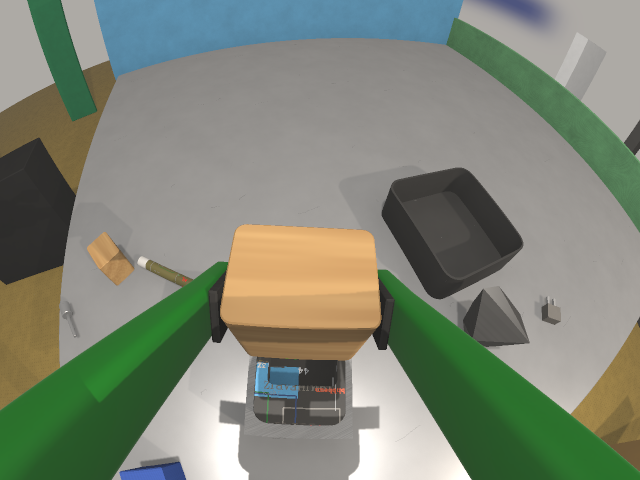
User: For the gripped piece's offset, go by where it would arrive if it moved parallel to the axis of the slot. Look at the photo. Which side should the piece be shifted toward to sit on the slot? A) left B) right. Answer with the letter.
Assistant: B
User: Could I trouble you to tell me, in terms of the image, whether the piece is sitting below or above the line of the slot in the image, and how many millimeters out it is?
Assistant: Above, 1.6 mm
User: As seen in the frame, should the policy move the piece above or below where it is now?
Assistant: Below
